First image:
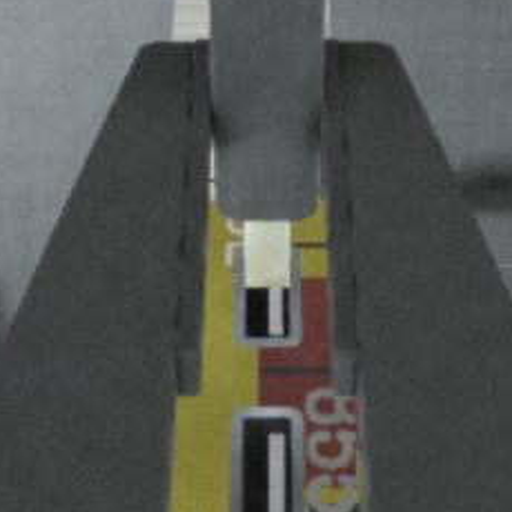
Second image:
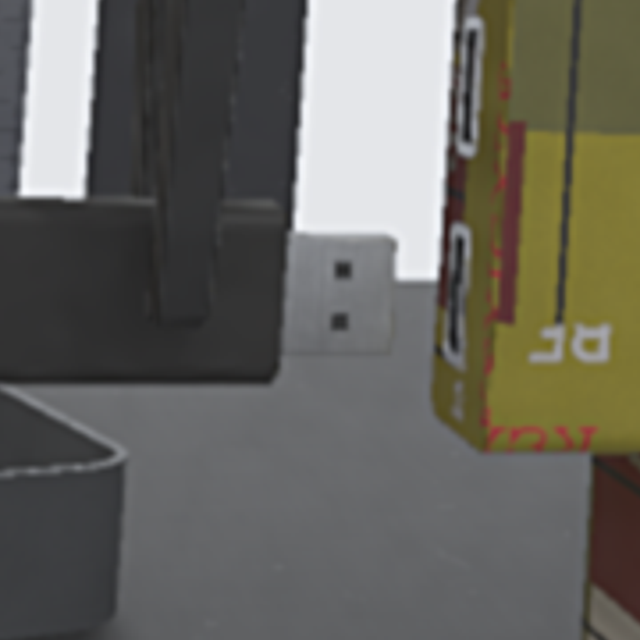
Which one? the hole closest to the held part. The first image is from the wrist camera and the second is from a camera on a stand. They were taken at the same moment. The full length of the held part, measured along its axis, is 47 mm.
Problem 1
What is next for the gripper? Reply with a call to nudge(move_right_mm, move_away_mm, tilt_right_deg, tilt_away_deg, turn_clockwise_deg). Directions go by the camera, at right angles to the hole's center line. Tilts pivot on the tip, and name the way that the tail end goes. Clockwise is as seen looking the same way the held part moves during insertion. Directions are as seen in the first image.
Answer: nudge(0.0, 0.0, 0, 0, 0)
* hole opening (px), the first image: (267, 293)
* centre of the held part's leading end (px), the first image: (267, 245)
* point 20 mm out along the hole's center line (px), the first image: (267, 154)
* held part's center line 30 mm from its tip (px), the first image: (267, 14)
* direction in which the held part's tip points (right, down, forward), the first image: [0.00, 0.80, 0.60]
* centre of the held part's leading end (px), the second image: (390, 293)
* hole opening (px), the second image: (457, 294)
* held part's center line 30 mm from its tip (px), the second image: (100, 289)
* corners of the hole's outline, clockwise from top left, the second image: (455, 233), (467, 238), (459, 357), (448, 349)
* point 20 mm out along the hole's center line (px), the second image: (270, 292)
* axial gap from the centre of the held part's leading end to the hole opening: 7.3 mm
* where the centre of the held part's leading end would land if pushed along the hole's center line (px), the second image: (457, 294)
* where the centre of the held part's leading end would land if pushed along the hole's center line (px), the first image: (267, 293)
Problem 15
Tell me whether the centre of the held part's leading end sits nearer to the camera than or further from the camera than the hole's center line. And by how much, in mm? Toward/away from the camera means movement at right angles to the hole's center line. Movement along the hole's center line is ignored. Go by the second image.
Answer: 0.0 mm
